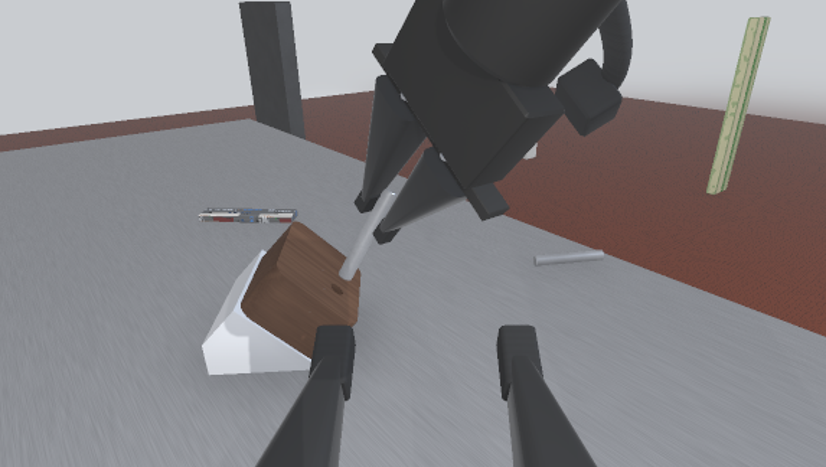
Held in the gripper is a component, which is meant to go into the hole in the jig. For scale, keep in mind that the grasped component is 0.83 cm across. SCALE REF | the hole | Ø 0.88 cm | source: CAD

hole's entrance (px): (337, 289)
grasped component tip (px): (344, 277)
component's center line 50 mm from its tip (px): (385, 201)
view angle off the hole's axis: 66°
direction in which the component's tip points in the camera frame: [-0.49, 0.83, 0.27]
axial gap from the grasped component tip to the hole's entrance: 10.5 mm
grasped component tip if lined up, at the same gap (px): (348, 277)
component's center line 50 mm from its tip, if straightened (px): (403, 216)
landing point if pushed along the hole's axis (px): (332, 289)
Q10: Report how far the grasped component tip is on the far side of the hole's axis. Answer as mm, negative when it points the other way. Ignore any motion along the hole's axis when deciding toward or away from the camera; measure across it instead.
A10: -3.9
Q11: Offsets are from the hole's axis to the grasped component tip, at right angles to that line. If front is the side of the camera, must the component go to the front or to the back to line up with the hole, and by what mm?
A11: To the back, 3.9 mm.
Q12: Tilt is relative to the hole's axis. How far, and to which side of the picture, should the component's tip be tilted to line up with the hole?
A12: 14° to the left
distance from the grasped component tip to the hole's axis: 4.3 mm
